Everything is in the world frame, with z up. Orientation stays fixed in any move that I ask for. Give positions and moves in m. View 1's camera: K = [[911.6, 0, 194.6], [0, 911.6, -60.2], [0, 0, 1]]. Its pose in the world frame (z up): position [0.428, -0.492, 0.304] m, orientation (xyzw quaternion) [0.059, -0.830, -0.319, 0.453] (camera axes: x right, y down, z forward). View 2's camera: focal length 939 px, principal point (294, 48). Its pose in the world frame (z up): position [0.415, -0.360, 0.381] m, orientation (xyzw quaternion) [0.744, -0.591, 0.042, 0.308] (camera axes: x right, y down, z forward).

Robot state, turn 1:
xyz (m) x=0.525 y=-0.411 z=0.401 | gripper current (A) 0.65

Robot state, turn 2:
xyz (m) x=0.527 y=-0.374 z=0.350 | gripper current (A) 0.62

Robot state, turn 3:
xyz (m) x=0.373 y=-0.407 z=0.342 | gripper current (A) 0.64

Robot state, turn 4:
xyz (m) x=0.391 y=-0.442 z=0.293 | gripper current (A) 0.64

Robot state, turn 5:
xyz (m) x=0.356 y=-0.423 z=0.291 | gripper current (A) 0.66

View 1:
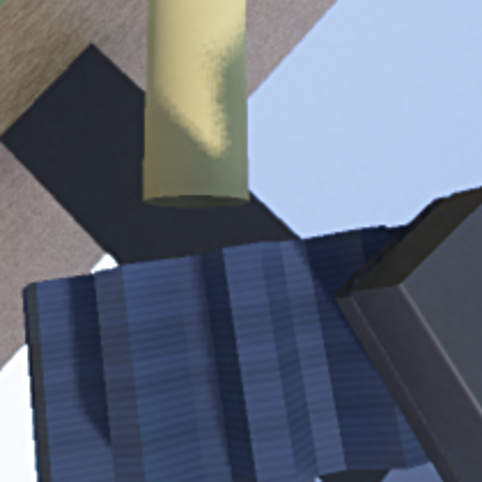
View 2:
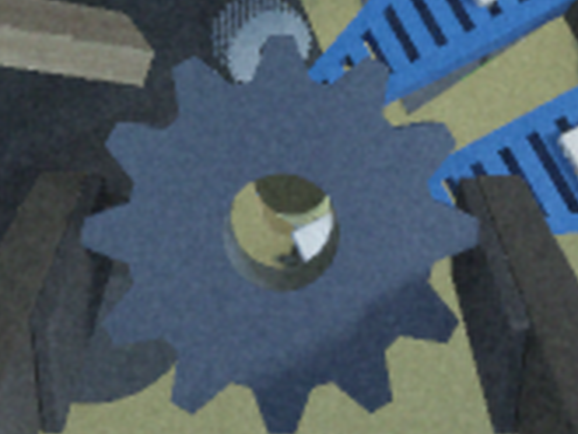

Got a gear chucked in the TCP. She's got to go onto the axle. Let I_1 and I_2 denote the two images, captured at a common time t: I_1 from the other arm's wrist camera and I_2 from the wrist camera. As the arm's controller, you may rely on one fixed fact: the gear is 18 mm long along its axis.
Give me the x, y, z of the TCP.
x=0.356 y=-0.423 z=0.291
